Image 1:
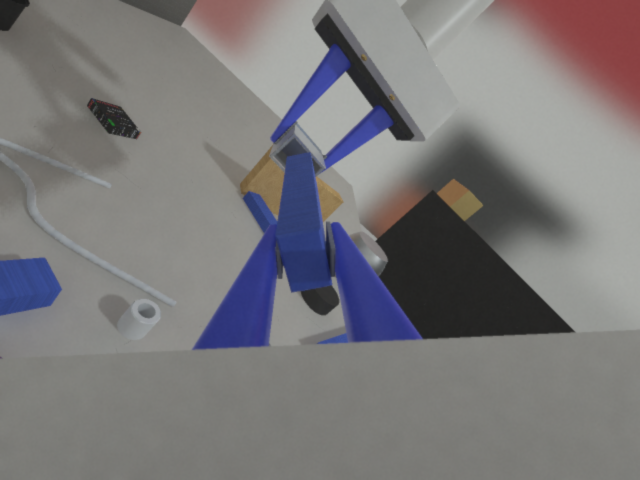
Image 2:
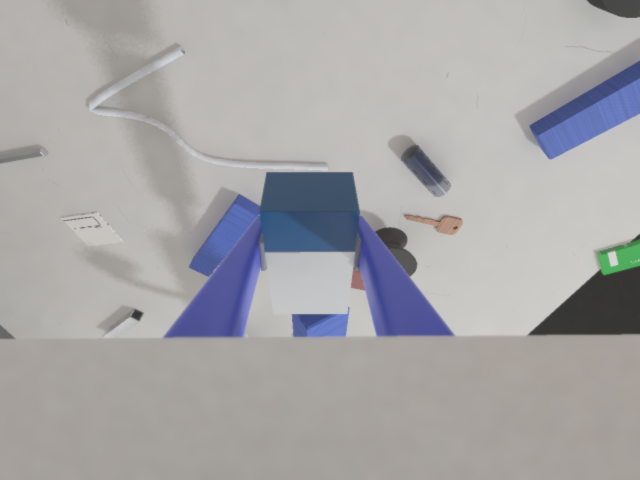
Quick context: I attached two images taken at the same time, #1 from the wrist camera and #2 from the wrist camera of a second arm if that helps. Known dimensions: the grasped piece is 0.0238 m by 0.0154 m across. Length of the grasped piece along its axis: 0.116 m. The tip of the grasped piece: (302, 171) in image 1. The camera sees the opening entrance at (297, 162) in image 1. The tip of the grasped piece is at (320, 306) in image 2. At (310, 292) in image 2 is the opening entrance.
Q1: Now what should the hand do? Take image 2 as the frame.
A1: Twist the grasped piece 30.2° counterclockwise, as seen from its tail end. Shift the grasped piece 4.7 mm left. Then push it straight in.

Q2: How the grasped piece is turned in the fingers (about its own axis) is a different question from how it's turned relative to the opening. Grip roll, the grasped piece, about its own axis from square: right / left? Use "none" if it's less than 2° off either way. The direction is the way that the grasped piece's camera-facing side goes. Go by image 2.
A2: Left
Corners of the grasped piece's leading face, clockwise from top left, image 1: (288, 157), (309, 153), (315, 185), (295, 189)
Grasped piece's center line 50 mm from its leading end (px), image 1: (303, 197)
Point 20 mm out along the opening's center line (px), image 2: (310, 317)
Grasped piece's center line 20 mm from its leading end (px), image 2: (319, 328)
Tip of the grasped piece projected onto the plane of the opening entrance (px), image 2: (320, 292)
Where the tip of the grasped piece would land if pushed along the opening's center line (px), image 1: (302, 167)
